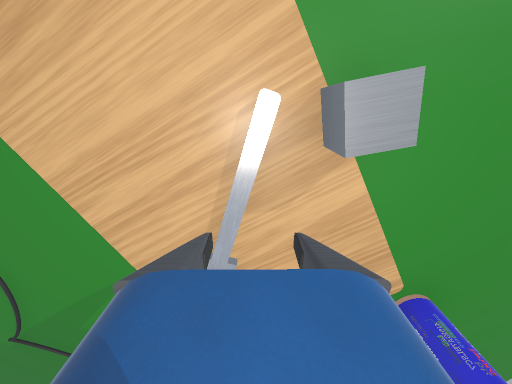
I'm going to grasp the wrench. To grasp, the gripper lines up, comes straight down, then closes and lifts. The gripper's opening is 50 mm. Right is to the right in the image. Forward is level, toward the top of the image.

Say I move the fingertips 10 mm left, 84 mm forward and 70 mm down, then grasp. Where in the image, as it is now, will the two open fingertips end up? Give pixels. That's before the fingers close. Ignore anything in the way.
(208, 94) and (272, 95)

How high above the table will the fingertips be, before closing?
0 mm

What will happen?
A finger hits the wrench on the way in.

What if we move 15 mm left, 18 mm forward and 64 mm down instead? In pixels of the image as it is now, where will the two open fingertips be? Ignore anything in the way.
(207, 178) and (264, 178)

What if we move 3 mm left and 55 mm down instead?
(220, 201) and (278, 201)
